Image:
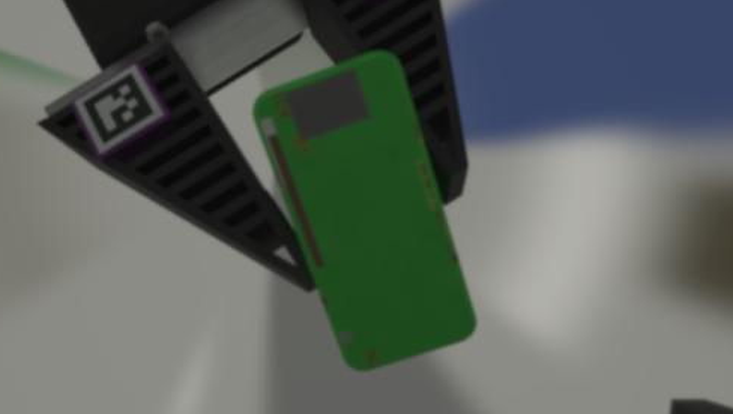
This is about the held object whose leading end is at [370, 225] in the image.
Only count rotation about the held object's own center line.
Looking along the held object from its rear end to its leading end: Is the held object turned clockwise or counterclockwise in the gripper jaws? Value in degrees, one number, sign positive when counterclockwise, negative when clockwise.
12
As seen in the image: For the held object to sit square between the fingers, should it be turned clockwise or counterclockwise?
counterclockwise
